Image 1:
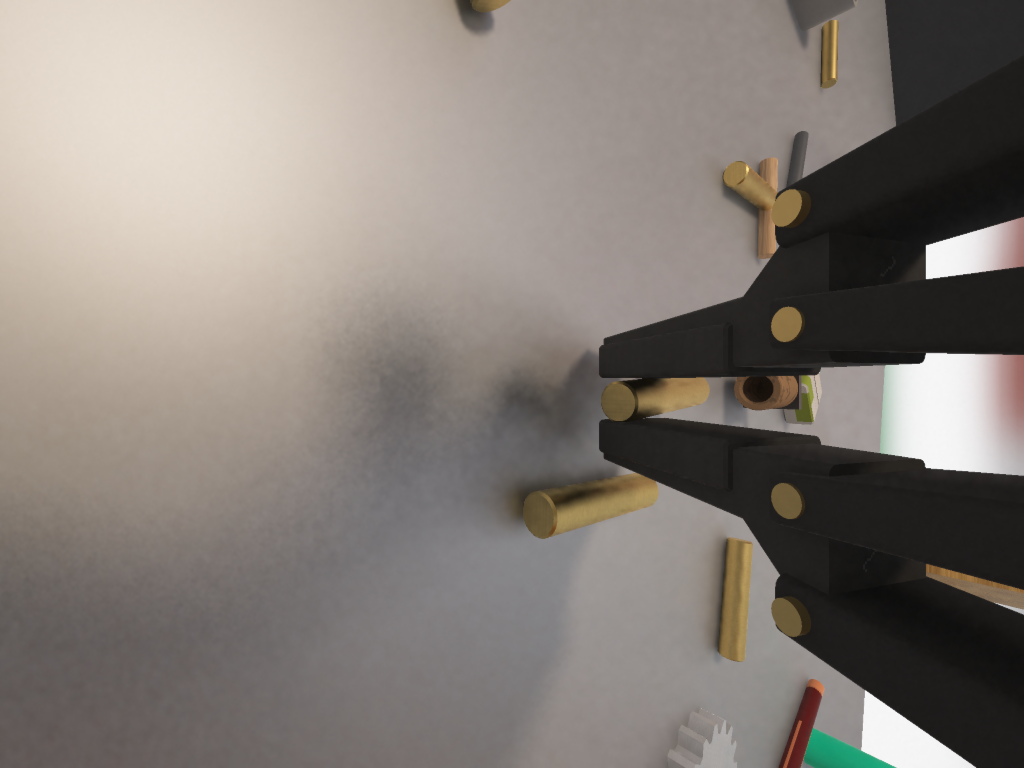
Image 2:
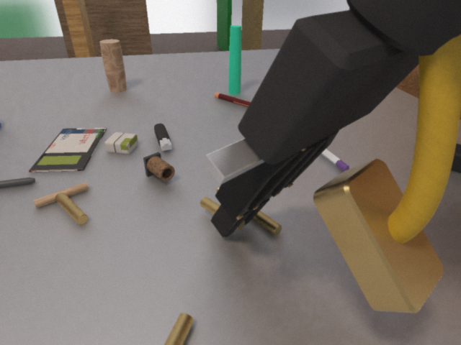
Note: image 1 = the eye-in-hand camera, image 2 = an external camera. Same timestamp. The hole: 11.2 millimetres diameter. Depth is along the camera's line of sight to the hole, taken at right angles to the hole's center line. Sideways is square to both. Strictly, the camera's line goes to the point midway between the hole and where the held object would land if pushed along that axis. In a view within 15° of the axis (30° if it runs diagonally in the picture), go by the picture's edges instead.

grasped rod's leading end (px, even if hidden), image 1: (693, 389)
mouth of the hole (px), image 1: (756, 388)
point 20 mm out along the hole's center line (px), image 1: (739, 389)
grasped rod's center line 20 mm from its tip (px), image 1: (665, 394)
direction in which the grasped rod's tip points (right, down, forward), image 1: [0.69, -0.06, 0.72]
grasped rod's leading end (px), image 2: (203, 201)
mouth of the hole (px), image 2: (167, 173)
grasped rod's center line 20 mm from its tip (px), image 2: (219, 211)
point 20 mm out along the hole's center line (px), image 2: (179, 182)
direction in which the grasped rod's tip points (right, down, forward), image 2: [-0.72, -0.37, 0.59]
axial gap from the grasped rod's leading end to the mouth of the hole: 56.8 mm
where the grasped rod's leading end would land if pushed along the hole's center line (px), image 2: (167, 175)
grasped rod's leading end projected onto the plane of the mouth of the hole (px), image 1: (752, 388)
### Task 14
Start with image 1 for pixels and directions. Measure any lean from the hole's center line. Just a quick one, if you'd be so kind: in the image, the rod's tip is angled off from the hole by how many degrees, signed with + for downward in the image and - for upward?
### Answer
-3°
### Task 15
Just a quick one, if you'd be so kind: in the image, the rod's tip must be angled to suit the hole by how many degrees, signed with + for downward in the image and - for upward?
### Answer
+3°
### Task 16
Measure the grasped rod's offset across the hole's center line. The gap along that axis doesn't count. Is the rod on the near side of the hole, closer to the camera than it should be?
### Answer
No
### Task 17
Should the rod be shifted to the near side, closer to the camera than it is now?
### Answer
Yes
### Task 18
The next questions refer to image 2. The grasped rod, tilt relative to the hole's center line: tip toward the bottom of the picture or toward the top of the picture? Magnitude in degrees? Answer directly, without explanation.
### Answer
3 degrees down
